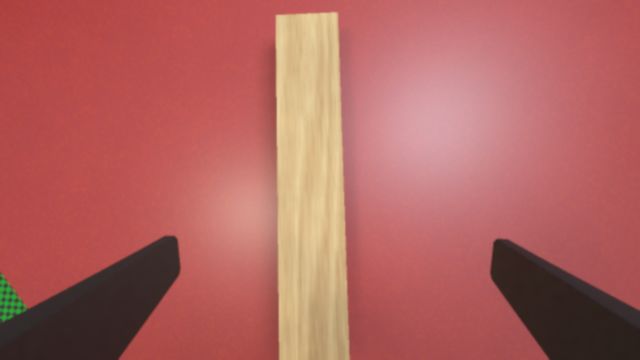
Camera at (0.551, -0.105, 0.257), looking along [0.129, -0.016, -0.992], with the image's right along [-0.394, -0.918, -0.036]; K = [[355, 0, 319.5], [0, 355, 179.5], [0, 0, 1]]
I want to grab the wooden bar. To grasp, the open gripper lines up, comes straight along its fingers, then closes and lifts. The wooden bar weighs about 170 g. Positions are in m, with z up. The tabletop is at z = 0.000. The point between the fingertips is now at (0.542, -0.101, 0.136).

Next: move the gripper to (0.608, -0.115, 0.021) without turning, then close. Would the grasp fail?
No.

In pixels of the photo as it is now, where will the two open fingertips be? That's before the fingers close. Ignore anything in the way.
(237, 142) and (389, 142)
